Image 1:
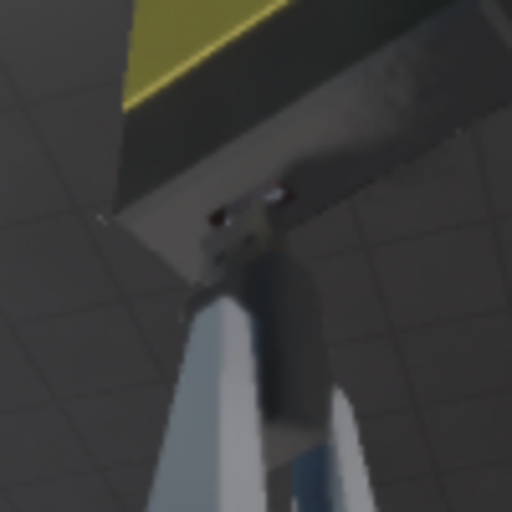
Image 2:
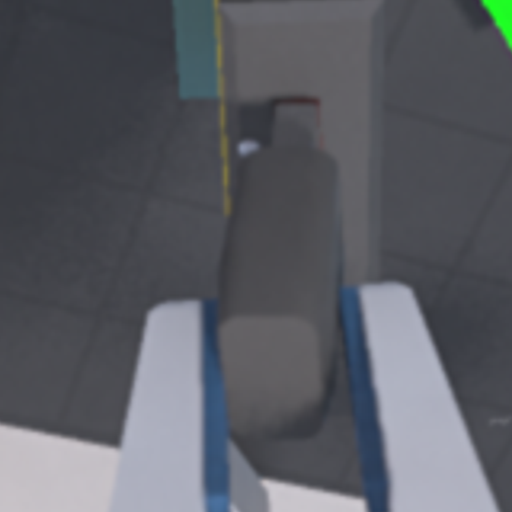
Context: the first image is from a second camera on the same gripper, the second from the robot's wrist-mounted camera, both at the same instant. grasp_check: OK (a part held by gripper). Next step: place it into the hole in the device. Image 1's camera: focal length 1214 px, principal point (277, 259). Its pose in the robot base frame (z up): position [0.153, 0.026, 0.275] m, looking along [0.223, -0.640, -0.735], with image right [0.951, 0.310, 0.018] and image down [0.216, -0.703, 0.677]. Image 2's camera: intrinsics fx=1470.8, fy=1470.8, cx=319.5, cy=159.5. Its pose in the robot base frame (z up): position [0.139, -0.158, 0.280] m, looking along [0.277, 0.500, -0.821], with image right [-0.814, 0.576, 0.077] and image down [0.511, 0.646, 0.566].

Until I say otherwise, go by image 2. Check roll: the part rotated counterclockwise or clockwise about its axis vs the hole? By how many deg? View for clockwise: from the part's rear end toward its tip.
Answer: counterclockwise, 2°
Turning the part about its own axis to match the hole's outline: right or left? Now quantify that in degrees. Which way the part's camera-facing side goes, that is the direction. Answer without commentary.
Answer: right, 2°
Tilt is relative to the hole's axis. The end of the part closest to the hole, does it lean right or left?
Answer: It leans right.
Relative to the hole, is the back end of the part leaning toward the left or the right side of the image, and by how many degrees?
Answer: Toward the left side, 8 degrees
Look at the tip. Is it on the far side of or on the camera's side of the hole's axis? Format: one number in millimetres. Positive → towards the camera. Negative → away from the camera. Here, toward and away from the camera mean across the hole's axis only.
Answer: 1.6
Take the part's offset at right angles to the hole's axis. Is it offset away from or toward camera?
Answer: Toward
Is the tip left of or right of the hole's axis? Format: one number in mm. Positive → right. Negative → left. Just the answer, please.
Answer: 0.2
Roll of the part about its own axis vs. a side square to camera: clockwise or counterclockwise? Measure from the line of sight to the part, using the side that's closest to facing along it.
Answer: counterclockwise
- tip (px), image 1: (241, 226)
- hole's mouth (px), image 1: (250, 207)
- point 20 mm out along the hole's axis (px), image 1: (251, 308)
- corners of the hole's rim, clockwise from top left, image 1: (204, 217), (275, 174), (298, 197), (226, 239)
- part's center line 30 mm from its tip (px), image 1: (261, 404)
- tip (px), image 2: (300, 149)
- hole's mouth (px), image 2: (297, 146)
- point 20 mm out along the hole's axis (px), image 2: (310, 258)
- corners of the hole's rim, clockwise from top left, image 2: (273, 99), (320, 97), (321, 191), (275, 193)
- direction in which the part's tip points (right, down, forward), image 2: [0.06, -0.57, 0.82]
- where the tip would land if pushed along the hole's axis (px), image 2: (298, 134)
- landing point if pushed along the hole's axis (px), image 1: (241, 212)
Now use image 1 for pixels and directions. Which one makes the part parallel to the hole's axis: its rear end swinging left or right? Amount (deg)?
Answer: left, 5°
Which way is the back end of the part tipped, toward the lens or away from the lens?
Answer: Away from the lens
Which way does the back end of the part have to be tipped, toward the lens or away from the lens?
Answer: Toward the lens
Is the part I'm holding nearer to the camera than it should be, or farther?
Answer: It's farther than it should be.
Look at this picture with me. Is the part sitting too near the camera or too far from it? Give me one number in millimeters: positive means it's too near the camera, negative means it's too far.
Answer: -0.9 mm
